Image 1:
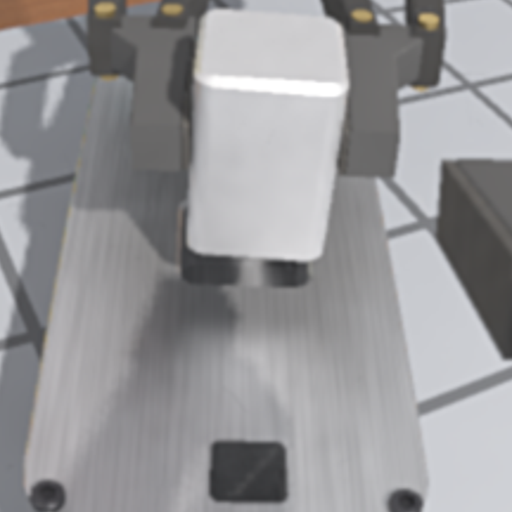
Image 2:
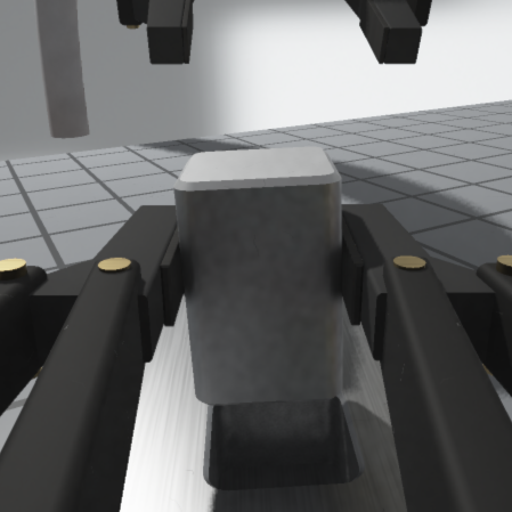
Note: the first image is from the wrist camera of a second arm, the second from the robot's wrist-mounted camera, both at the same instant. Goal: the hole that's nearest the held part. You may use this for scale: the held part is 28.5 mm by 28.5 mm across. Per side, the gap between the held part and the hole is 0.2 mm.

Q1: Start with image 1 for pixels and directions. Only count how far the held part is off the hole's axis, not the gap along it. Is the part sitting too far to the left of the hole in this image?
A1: No
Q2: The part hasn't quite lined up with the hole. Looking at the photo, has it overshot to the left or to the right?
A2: It has overshot to the right.
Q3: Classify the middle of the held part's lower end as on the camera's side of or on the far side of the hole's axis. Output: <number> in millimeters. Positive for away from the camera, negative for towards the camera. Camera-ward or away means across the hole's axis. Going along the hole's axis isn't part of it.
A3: -6
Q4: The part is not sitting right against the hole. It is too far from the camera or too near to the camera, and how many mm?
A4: Too near to the camera, by 6 mm.
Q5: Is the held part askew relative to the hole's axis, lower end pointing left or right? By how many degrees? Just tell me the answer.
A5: left, 1°
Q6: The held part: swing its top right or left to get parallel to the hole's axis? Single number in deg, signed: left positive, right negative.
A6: 1
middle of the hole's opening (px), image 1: (244, 240)
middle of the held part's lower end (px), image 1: (255, 217)
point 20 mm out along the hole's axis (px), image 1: (249, 171)
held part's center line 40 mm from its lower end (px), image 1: (270, 60)
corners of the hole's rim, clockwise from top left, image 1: (183, 198), (303, 202), (310, 285), (178, 281)
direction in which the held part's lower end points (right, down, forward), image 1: [-0.05, 0.76, 0.65]
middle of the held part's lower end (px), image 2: (268, 365)
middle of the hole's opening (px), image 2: (280, 431)
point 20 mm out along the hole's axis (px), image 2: (277, 347)
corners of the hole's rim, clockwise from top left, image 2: (213, 394), (337, 387), (363, 478), (206, 487)
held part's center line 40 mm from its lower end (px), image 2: (258, 180)
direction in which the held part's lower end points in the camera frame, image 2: [0.05, 0.94, 0.33]
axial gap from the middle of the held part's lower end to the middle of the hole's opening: 12 mm
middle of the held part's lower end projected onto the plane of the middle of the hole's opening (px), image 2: (270, 414)
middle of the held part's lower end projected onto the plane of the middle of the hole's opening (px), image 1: (251, 258)
